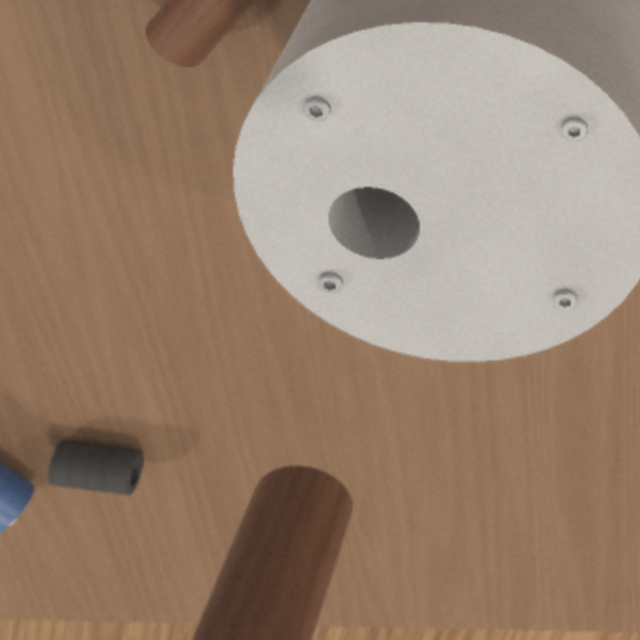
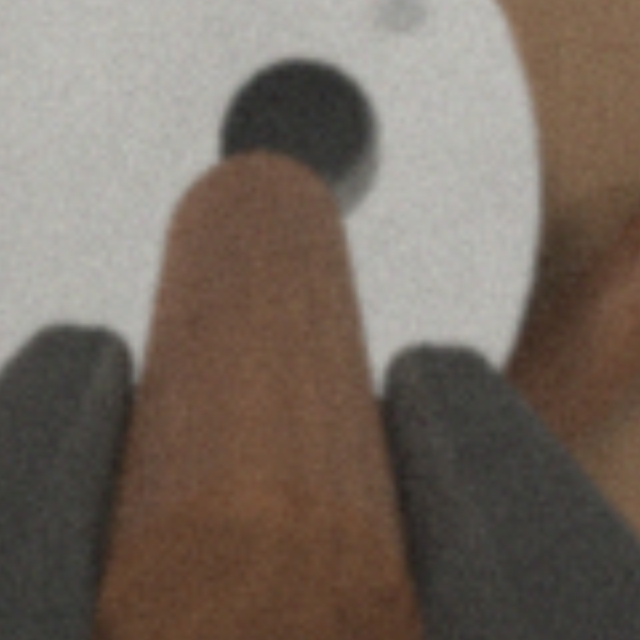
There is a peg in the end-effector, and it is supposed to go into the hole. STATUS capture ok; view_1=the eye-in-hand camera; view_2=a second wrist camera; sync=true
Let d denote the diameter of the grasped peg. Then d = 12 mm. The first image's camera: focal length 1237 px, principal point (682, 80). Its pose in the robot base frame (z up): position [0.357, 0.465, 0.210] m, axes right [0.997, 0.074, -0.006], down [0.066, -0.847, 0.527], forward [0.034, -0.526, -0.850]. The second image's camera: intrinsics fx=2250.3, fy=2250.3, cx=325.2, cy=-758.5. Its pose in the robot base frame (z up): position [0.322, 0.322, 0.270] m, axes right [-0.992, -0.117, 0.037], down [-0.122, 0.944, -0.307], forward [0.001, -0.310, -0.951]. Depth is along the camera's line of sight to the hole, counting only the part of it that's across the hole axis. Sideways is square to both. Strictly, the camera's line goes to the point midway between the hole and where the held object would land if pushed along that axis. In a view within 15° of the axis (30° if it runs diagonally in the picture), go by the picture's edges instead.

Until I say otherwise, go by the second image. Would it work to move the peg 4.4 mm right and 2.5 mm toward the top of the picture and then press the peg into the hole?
No. Tilt the peg's back end 5.1 degrees toward the top of the picture, pivoting on its tip. Then make that move, and guide it straight in.

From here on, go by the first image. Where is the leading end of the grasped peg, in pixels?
(303, 502)

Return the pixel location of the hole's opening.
(374, 223)

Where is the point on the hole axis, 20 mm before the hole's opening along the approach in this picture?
(344, 307)

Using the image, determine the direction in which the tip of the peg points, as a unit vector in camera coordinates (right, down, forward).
[0.00, -0.45, 0.89]

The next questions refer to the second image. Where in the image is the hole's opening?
(300, 144)

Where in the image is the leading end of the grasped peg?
(256, 250)

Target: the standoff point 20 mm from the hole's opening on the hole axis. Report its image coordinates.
(306, 162)

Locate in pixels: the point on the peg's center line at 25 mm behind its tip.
(256, 348)

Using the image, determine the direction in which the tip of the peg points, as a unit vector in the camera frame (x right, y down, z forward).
[-0.03, 0.22, 0.97]

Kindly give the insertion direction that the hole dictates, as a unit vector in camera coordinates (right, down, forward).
[-0.04, 0.31, 0.95]

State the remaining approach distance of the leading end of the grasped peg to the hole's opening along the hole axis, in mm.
57.6 mm

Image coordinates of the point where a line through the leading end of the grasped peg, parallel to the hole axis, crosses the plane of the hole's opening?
(251, 174)

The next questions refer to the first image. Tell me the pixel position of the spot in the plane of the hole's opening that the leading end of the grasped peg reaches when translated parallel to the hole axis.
(398, 210)
